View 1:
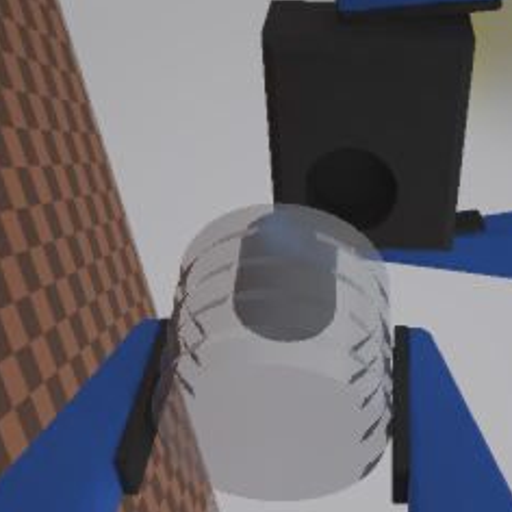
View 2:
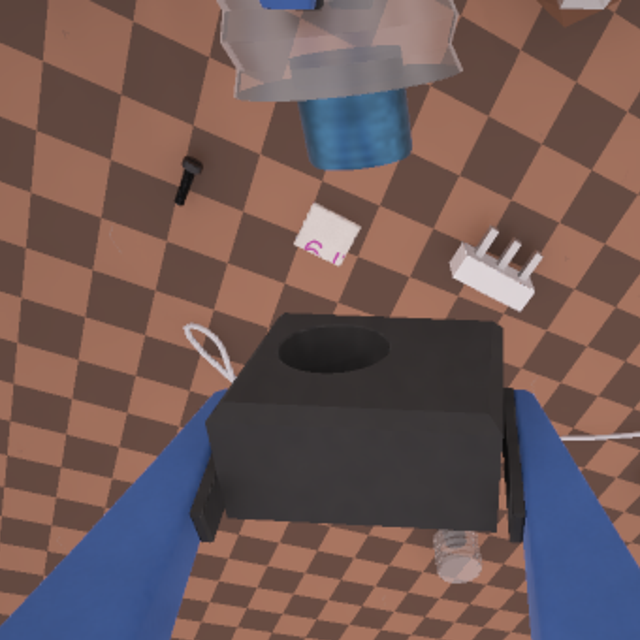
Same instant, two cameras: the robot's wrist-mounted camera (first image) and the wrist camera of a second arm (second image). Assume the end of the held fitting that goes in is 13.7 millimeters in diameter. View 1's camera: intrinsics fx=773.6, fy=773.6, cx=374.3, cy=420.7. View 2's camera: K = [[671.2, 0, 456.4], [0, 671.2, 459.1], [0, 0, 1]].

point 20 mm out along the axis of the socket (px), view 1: x=346, y=260
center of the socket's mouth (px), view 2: x=334, y=346
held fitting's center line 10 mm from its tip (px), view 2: x=347, y=71
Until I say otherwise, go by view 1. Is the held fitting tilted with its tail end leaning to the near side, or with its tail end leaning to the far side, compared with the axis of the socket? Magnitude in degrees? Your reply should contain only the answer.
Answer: far side, 6°
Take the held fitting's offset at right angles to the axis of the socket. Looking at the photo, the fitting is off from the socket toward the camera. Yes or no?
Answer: Yes
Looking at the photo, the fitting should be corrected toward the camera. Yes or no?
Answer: No
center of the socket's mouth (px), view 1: x=350, y=192
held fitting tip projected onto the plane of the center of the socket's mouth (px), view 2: x=371, y=325
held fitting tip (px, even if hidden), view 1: x=289, y=248
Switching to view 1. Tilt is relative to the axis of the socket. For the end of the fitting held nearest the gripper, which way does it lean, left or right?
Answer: right
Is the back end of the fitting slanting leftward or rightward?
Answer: It slants rightward.
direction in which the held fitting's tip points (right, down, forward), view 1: [-0.02, -0.78, 0.62]
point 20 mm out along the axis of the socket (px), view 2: x=320, y=200
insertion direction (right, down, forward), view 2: [-0.02, 0.82, 0.57]
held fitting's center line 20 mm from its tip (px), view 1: x=280, y=350
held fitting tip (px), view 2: x=361, y=158
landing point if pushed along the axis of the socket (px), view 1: x=301, y=168
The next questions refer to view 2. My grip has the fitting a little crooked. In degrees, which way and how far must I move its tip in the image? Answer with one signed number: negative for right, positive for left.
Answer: 6°
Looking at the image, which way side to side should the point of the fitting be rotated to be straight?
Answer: Left
